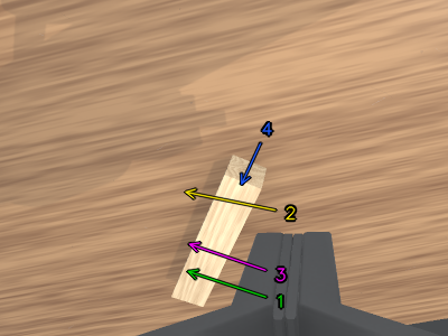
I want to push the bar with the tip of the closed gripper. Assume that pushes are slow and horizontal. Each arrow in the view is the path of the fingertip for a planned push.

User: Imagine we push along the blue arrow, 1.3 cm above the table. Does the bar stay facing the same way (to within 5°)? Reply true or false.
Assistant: true
